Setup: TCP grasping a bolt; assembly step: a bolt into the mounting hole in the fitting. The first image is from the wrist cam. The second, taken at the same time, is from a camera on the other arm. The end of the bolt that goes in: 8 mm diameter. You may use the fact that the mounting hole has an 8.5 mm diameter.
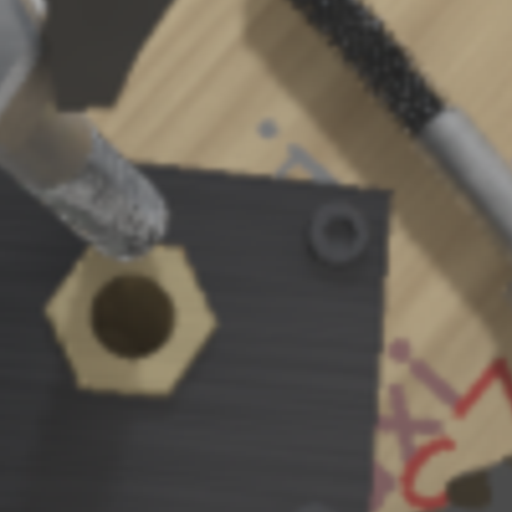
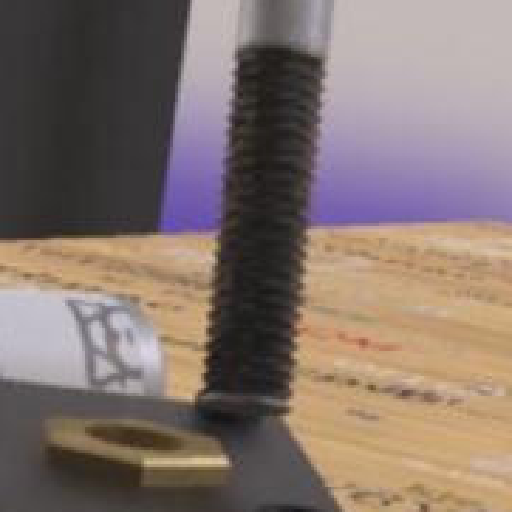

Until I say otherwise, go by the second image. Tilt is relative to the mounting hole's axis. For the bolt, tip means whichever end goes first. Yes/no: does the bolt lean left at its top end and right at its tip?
yes
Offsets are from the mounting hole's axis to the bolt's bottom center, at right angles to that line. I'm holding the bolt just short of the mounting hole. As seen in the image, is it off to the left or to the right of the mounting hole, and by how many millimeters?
To the right, 8.4 mm
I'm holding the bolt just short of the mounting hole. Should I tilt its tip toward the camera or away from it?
Away from the camera.
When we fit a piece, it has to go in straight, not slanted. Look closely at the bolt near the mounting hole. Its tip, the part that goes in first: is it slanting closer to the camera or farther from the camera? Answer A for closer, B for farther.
A
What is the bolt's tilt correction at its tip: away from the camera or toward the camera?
The tip needs 18.9° away from the camera.
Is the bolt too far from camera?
Yes
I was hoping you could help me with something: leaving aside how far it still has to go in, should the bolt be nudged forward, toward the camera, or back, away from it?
forward
